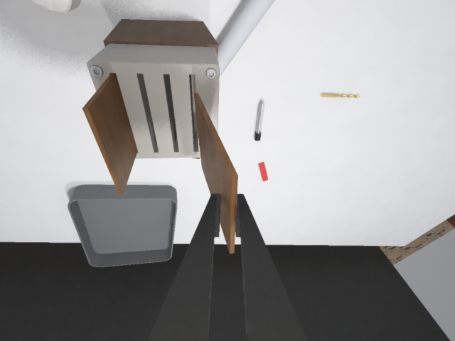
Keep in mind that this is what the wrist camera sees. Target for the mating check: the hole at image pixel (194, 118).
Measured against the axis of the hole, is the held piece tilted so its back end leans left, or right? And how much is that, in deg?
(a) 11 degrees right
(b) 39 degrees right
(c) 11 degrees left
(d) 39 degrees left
a

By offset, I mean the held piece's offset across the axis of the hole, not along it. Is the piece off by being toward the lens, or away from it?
Away from the lens, 4.8 mm.

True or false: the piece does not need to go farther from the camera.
True

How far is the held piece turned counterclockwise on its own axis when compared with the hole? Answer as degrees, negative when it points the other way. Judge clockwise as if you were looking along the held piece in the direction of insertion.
3

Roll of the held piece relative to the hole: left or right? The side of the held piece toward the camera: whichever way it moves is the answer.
left

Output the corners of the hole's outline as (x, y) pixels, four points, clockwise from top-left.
[189, 74], [194, 74], [198, 151], [194, 151]

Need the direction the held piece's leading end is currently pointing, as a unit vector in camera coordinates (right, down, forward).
[-0.29, -0.66, 0.69]

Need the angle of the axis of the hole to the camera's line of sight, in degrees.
29

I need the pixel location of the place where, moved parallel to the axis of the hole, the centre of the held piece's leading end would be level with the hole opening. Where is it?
[199, 124]
